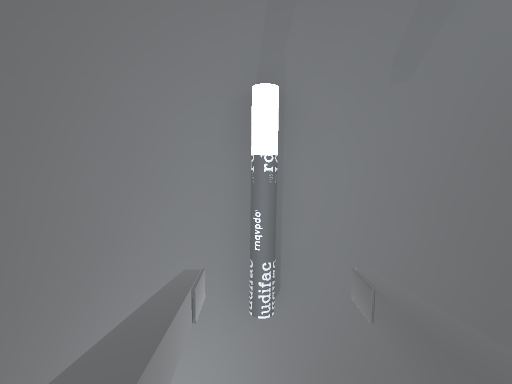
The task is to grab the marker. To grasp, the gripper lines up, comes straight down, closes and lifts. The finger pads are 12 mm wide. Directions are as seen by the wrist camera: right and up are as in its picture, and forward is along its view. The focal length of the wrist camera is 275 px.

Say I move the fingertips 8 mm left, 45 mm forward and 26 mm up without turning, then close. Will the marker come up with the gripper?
No

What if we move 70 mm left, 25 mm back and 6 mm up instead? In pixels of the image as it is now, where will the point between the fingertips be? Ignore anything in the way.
[59, 290]

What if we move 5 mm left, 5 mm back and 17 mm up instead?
[265, 241]

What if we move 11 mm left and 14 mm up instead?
[251, 248]

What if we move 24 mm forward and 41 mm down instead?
[274, 350]

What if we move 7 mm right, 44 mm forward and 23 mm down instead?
[284, 297]

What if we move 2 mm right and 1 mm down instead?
[284, 285]

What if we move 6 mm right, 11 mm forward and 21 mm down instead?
[289, 321]
